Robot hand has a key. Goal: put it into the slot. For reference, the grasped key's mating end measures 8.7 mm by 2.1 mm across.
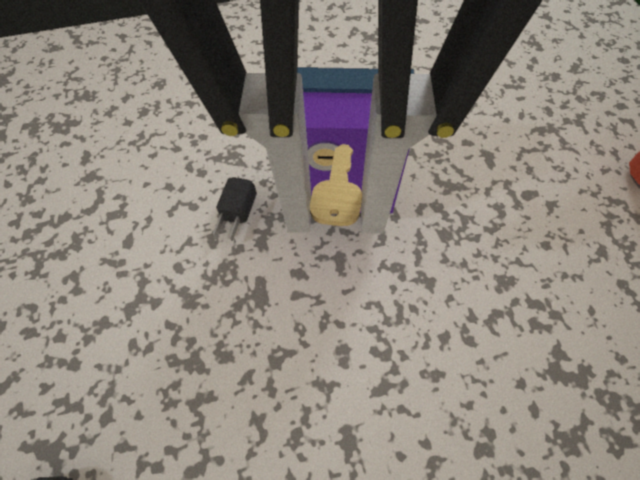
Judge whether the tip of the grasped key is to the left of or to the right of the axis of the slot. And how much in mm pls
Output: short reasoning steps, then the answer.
Leading end at (345, 146), slot at (325, 157)
Gap along the axis ≈ 26.0 mm
Pushed straight in, it lands at (345, 107)
Its miss has a component of 18.7 px right
Scale that way ≈ 1.83 px/mm
Offset = 18.7 / 1.83 = 10.2 mm
Final answer: right, 10.2 mm
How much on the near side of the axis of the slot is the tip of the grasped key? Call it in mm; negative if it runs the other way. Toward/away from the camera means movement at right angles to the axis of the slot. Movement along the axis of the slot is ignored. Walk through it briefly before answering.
Leading end at (345, 146), slot at (325, 157)
Gap along the axis ≈ 26.0 mm
Pushed straight in, it lands at (345, 107)
Its miss has a component of 49.5 px to the near side
Scale that way ≈ 1.36 px/mm
Offset = 49.5 / 1.36 = 36.4 mm
Final answer: +36.4
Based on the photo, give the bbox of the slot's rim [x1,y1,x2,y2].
[317, 155, 333, 159]
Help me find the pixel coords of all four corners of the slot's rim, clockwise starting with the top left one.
(317, 155), (333, 155), (333, 159), (317, 159)
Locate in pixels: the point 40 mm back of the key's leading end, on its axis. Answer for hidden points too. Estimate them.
(334, 214)
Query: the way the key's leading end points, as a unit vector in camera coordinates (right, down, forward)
[0.14, -0.85, 0.51]
